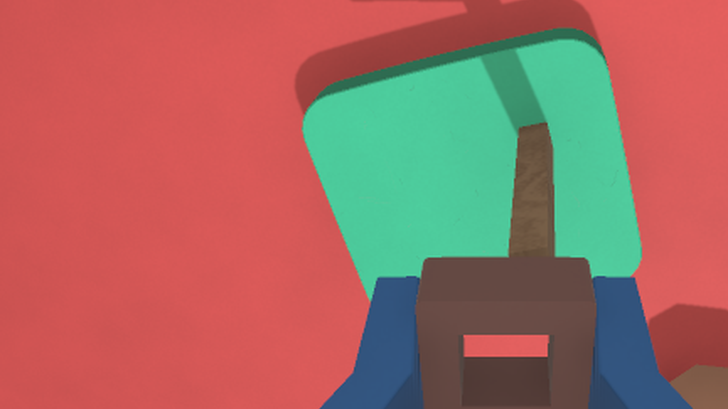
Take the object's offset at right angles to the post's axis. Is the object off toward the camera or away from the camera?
away from the camera
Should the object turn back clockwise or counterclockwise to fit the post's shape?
counterclockwise
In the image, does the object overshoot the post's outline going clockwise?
Yes.
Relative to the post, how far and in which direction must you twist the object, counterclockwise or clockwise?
Twist it 13.9° counterclockwise.
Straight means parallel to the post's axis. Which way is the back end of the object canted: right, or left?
It's canted right.
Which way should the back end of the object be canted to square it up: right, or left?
It should be canted left.
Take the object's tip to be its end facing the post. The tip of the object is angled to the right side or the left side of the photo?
It is angled to the left side.
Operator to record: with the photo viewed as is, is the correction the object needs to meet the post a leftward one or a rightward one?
Rightward
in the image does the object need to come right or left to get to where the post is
right
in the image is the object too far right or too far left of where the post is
too far left
